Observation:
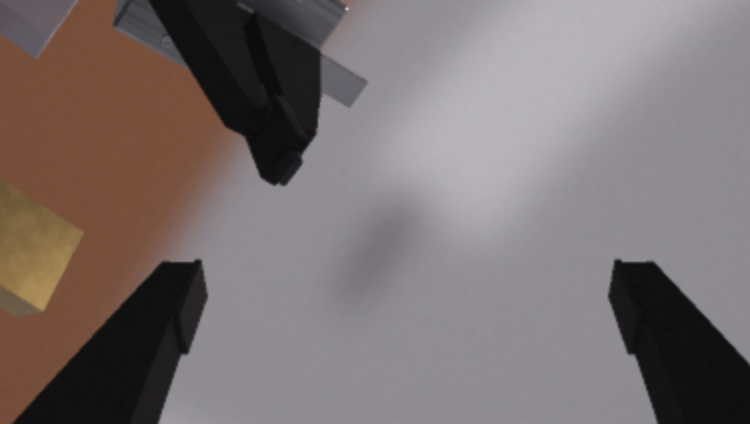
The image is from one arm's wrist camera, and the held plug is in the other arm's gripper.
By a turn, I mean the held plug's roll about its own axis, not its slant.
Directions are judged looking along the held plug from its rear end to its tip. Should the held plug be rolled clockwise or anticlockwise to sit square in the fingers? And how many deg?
clockwise, 3 degrees
